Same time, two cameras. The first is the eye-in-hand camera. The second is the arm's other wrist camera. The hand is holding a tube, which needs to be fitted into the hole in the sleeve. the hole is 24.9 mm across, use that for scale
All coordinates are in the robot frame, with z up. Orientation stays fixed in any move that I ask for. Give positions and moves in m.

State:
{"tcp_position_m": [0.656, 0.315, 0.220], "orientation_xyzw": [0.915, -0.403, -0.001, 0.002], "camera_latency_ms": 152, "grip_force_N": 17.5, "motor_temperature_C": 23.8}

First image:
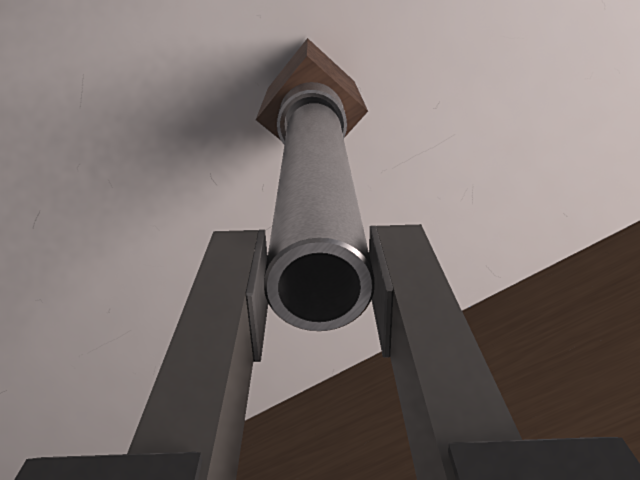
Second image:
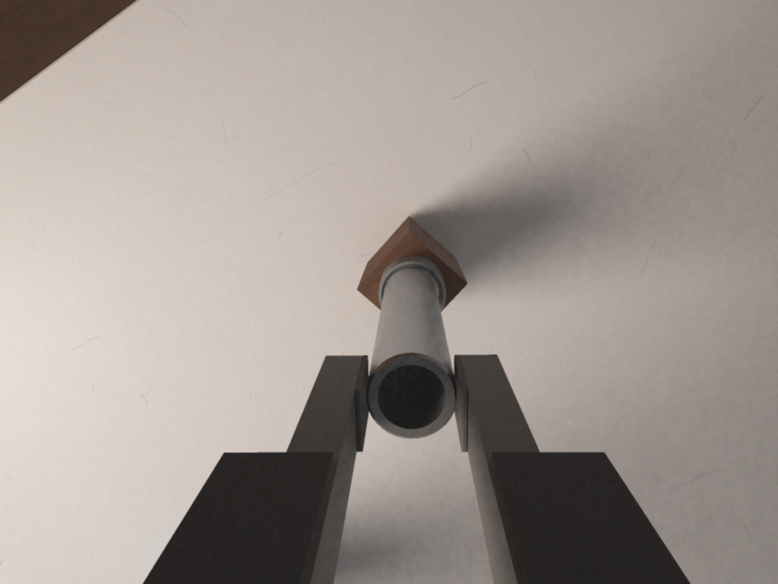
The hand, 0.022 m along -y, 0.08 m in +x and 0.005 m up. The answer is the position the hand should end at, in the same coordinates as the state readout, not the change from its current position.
[0.736, 0.293, 0.225]
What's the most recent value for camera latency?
152 ms
